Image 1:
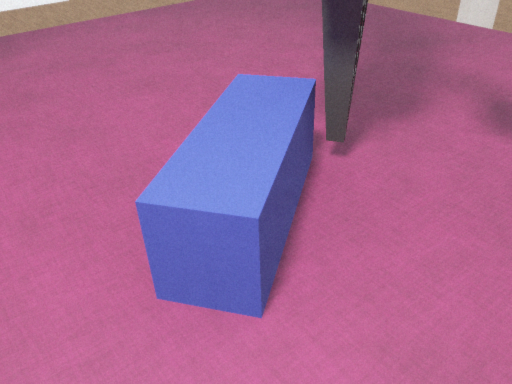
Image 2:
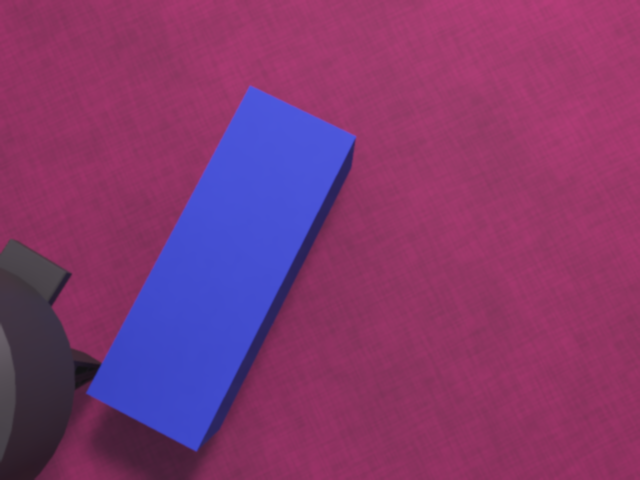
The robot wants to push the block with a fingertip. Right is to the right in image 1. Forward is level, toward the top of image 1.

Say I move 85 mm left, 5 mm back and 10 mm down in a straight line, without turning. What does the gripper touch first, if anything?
The block
